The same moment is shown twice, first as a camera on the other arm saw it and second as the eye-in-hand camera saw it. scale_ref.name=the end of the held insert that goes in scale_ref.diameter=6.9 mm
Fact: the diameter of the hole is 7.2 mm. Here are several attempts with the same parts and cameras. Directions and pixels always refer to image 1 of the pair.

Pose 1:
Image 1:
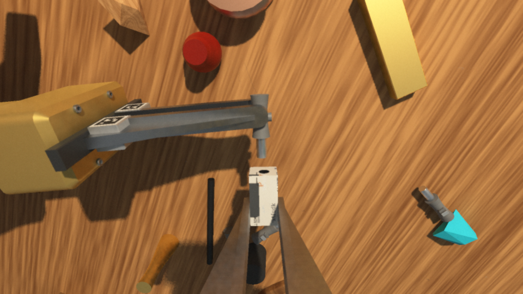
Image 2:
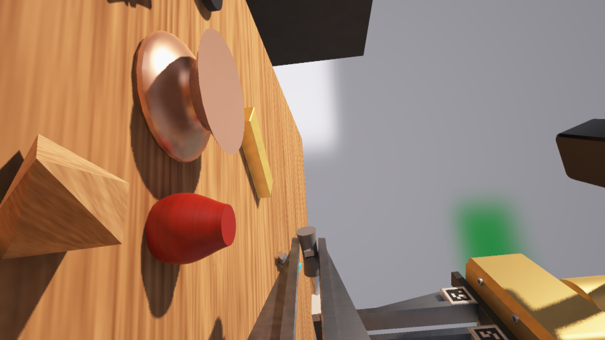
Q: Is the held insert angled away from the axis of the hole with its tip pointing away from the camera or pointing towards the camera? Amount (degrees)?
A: away, 1 degree
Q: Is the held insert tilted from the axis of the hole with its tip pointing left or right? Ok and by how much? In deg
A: right, 1 degree
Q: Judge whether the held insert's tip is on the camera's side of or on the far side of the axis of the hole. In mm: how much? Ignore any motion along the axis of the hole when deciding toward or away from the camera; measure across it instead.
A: far side, 4 mm
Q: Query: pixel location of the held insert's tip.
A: [261, 156]
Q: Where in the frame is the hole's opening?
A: [264, 171]
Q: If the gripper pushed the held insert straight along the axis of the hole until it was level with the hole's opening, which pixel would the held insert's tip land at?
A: [262, 169]

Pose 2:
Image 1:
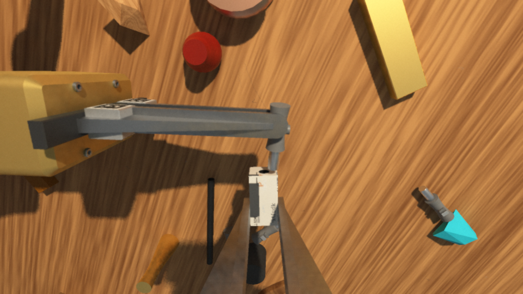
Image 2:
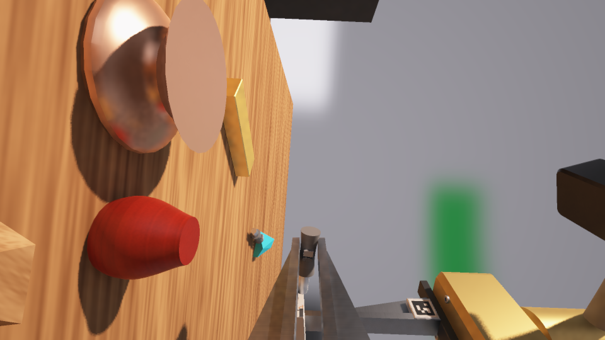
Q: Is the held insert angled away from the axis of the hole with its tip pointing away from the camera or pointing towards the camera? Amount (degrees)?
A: away, 9 degrees
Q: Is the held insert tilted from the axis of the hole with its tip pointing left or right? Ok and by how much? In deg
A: left, 6 degrees
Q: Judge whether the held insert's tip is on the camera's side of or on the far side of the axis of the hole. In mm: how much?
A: camera's side, 6 mm
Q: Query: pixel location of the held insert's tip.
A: [272, 168]
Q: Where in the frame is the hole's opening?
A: [264, 171]
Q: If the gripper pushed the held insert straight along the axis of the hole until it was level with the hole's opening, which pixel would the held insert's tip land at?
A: [272, 175]
